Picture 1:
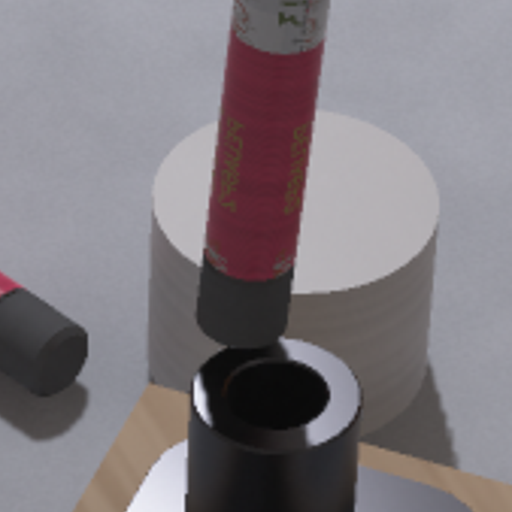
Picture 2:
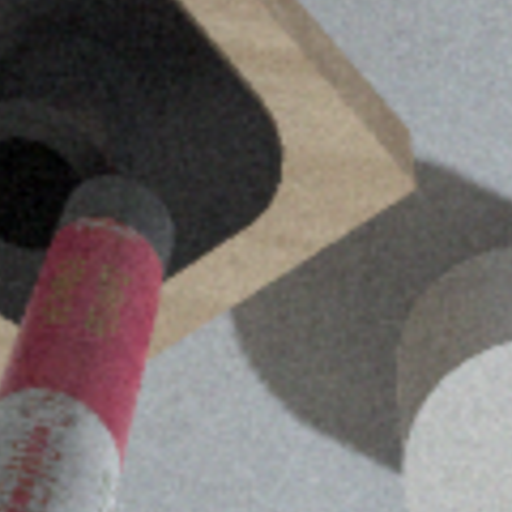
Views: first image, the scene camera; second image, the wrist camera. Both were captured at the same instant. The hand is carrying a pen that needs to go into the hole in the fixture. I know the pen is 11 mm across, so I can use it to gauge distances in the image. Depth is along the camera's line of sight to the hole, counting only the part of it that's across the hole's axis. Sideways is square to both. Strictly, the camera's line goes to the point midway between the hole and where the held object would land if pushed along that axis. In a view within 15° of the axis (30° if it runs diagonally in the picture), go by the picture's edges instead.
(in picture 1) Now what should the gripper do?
Tilt the pen's tail end 3° left, pivoting on its leading end. Move the pen 5 mm right and 9 mm closer to the camera. Then guide it straight in.
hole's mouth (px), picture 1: [276, 393]
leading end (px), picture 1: [240, 325]
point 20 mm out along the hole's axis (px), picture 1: [283, 265]
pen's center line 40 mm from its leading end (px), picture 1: [274, 58]
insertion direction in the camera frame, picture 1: [-0.06, 0.79, 0.61]
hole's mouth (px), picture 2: [24, 195]
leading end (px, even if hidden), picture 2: [119, 222]
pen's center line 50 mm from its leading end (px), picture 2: [38, 491]
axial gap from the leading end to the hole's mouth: 2 mm
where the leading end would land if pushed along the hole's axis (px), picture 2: [121, 214]
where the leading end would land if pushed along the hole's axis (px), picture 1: [239, 340]
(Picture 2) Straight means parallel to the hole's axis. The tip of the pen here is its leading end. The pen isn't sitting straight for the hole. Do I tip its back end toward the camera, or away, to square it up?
Toward
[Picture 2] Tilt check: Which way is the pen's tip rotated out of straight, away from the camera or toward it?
The tip is rotated 4° toward the camera.
